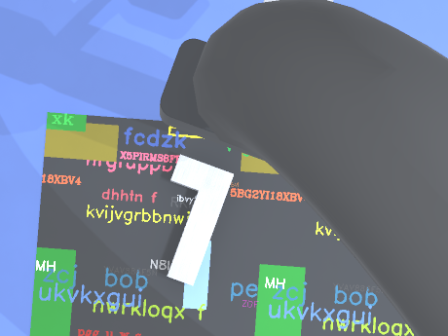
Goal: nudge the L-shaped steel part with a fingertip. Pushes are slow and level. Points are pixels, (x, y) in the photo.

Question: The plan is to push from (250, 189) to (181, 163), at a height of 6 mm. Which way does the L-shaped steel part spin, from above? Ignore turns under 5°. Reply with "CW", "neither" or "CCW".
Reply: CCW
